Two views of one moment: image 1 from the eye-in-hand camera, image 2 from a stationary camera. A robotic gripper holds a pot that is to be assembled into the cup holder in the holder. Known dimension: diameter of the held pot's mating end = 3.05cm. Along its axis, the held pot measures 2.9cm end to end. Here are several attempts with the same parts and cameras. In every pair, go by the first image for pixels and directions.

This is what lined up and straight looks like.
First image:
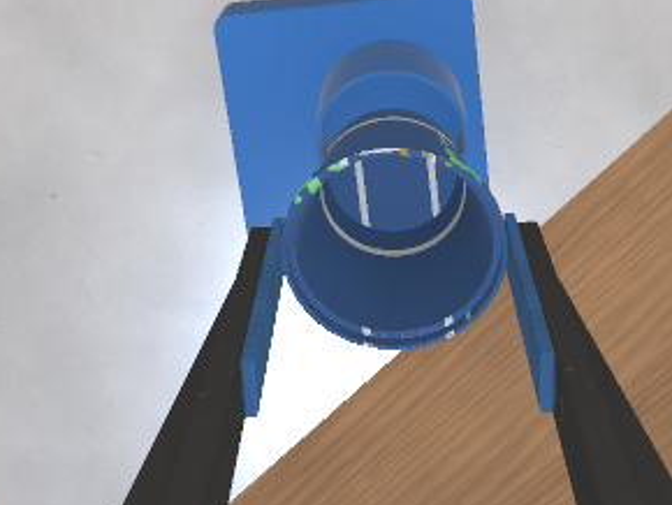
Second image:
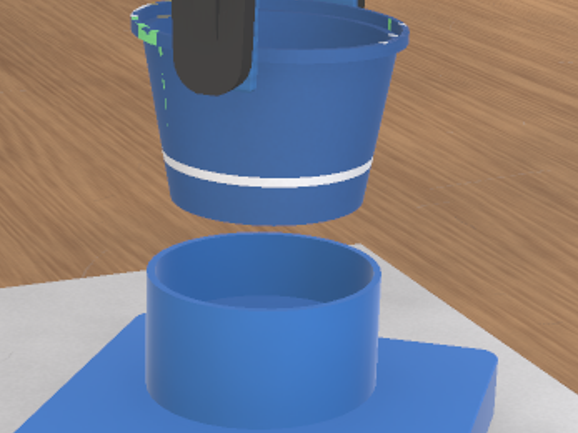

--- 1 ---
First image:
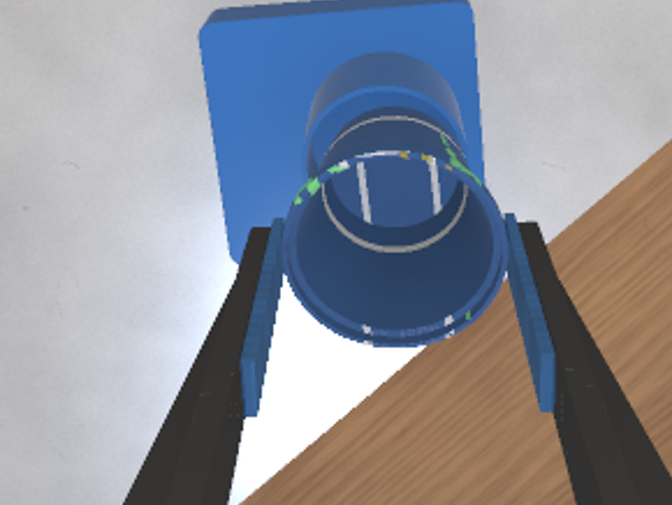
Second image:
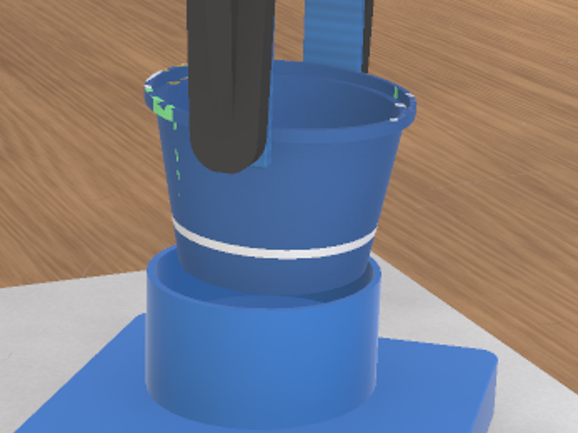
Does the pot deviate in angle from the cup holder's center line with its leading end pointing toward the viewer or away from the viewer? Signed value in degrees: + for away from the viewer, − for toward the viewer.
-2
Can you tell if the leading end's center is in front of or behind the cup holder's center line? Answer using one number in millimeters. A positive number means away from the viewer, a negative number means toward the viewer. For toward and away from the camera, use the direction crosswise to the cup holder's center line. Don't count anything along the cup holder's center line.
0.6
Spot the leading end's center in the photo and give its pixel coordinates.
(394, 168)
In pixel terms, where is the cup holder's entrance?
(385, 164)
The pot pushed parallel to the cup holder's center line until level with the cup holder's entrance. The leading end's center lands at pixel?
(394, 166)
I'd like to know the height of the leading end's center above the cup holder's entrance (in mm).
1.0

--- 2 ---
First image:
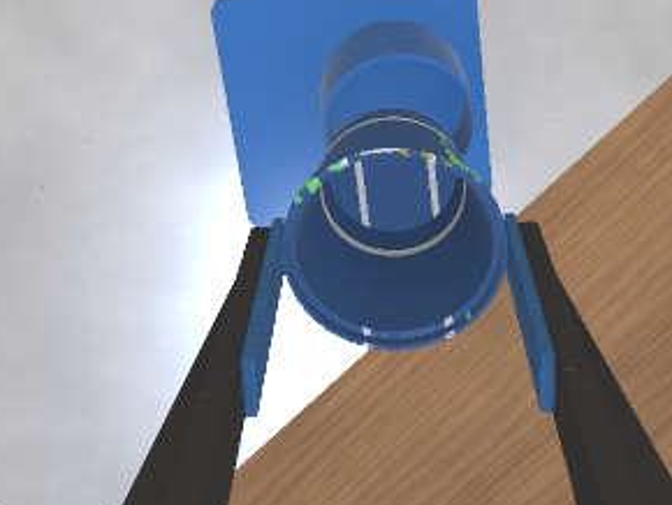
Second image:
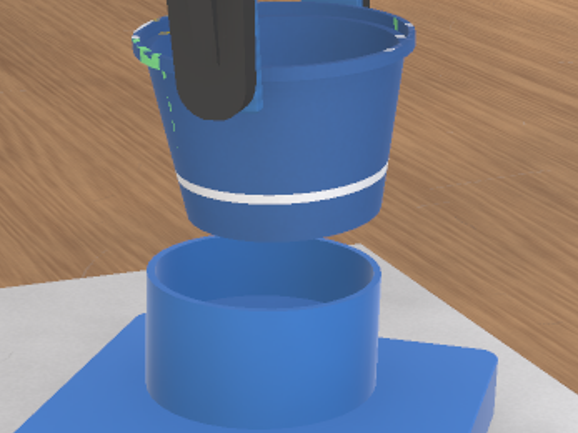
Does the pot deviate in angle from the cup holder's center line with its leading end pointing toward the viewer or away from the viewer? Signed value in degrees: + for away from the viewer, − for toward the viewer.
4
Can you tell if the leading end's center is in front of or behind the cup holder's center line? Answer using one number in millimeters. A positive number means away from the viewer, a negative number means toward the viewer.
3.7
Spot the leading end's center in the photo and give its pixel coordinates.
(392, 171)
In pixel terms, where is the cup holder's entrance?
(399, 126)
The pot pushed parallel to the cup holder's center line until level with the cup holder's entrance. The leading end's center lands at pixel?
(388, 142)
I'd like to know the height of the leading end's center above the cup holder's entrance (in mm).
12.1

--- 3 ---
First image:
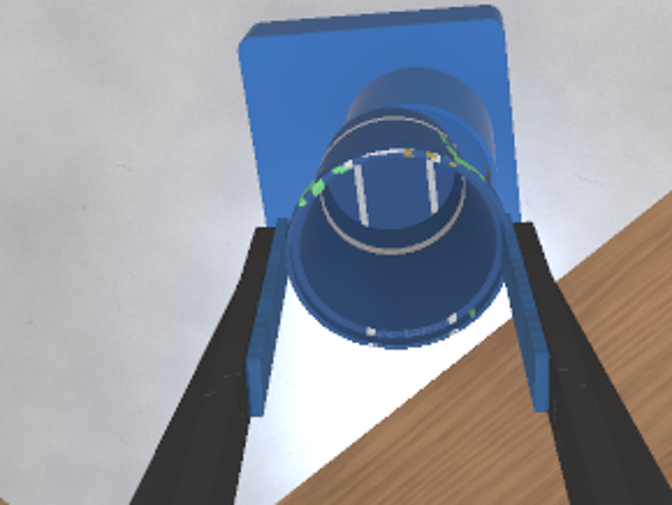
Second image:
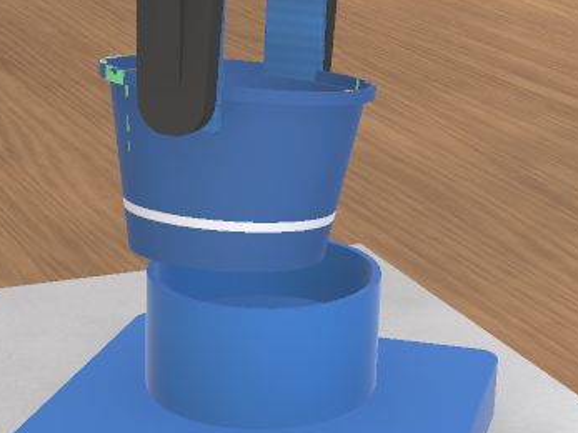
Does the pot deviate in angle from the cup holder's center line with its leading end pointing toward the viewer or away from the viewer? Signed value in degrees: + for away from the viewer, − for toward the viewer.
1
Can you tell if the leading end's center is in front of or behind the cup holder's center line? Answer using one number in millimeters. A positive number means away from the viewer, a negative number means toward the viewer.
-4.0
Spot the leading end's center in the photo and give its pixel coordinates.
(391, 170)
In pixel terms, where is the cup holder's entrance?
(414, 179)
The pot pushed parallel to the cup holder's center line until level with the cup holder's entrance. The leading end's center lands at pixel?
(392, 160)
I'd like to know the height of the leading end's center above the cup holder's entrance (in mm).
4.2

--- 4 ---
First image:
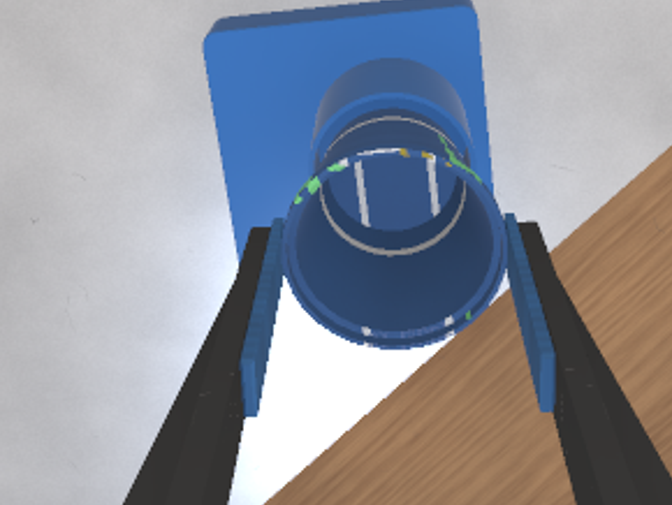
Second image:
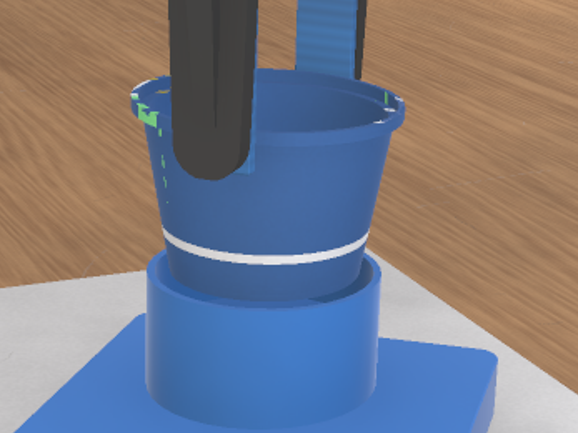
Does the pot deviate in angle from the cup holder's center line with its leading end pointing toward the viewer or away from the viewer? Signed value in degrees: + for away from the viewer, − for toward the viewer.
0
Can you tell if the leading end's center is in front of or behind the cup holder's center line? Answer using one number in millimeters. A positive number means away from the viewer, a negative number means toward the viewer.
-0.1
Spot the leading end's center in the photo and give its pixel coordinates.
(392, 171)
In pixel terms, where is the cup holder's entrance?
(392, 170)
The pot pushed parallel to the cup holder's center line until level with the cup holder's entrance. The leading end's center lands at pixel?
(392, 170)
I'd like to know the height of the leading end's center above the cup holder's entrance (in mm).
0.2
